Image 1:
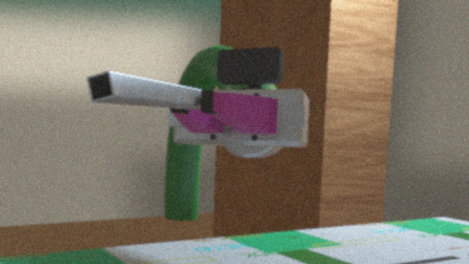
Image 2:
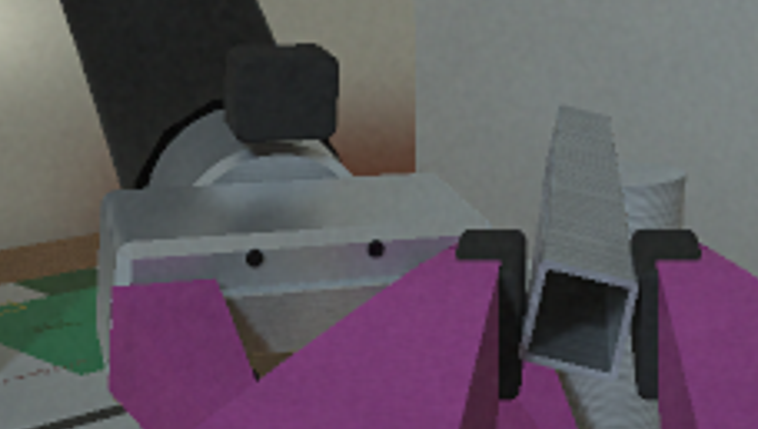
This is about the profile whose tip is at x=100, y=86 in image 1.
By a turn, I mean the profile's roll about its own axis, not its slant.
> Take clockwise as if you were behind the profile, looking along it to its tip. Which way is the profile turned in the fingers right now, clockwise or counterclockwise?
clockwise

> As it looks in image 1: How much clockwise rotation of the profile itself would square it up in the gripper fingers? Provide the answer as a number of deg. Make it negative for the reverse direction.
13

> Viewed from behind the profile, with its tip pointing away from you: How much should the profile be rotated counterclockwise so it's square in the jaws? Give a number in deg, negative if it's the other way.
13

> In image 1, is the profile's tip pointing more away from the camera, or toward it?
toward
